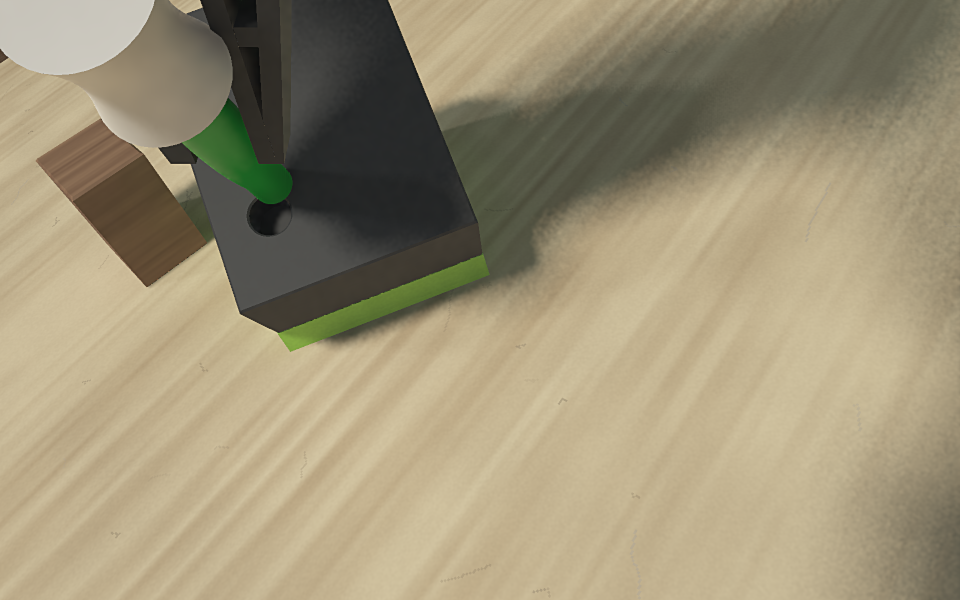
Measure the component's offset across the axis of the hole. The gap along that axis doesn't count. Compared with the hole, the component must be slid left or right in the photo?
Left
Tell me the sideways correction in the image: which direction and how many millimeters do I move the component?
Left, 0.7 mm
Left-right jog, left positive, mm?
0.7 mm
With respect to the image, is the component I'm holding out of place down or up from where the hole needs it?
up
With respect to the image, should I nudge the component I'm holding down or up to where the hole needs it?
down
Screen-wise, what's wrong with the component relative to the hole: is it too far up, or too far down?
It's too far up on the screen.
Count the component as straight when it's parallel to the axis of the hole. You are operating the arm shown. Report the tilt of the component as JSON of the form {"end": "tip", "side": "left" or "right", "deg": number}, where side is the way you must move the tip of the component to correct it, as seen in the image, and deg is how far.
{"end": "tip", "side": "left", "deg": 2.6}
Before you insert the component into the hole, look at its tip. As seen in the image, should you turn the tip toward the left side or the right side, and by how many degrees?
The left side, 2.6 degrees
